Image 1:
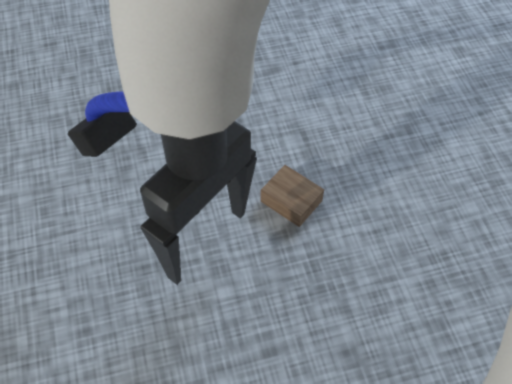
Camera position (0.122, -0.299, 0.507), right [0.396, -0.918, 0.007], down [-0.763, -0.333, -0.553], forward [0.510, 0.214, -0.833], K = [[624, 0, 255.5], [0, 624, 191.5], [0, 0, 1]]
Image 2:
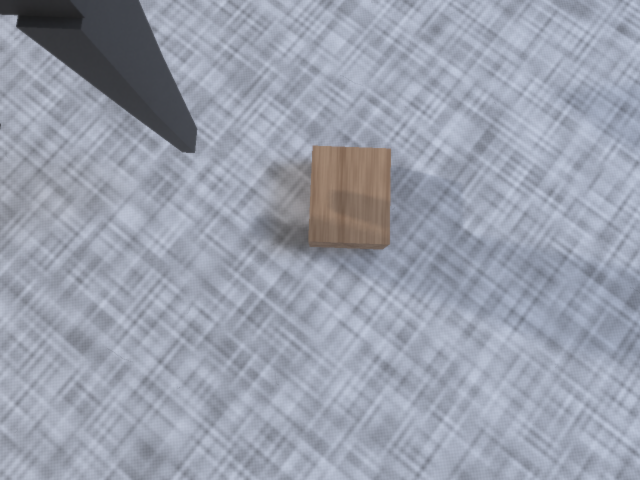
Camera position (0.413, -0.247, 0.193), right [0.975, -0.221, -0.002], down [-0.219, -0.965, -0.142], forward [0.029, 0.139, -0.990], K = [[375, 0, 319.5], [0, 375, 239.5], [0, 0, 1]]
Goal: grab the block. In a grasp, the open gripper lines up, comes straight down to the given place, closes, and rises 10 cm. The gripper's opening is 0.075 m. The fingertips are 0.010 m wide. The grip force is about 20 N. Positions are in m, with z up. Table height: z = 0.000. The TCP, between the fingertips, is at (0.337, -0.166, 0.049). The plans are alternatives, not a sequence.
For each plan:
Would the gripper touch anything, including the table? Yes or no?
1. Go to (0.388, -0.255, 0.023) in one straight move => No
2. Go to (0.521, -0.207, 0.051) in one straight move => No
